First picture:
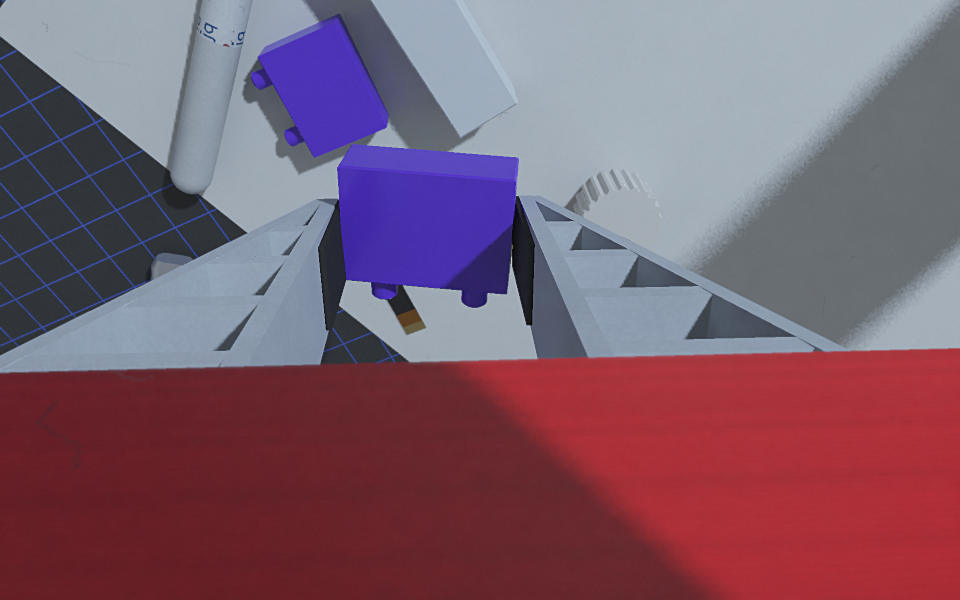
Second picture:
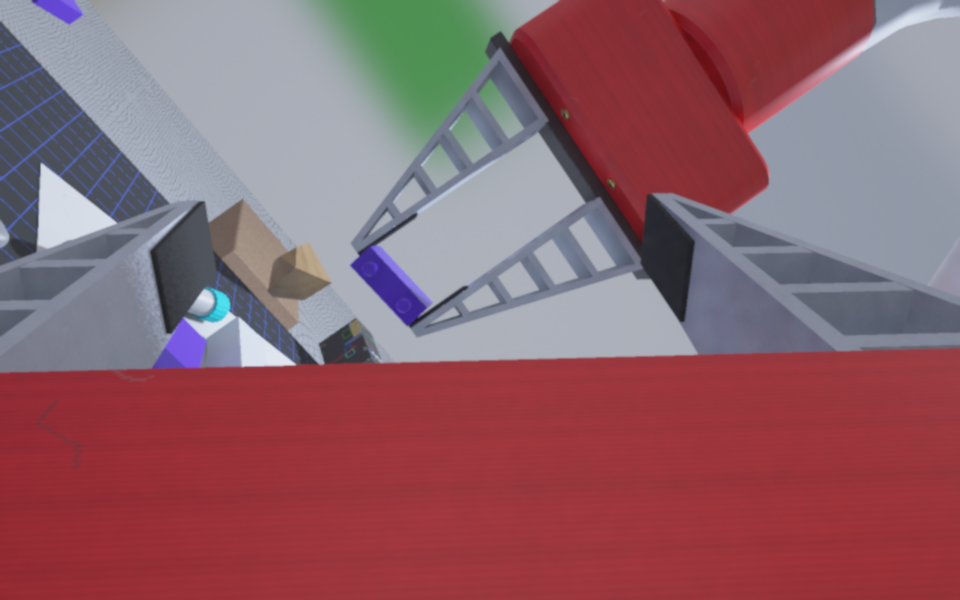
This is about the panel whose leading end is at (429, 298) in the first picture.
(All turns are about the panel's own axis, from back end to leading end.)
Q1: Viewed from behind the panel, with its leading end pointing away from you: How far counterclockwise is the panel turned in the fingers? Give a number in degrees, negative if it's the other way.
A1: -8
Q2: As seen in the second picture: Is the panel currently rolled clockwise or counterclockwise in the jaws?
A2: Counterclockwise
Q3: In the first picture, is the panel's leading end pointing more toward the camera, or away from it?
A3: Away
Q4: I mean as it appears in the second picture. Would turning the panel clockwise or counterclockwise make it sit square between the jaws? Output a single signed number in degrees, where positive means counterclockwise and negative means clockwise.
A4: -8
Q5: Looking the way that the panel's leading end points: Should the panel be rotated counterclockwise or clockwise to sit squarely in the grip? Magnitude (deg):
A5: 8 degrees counterclockwise
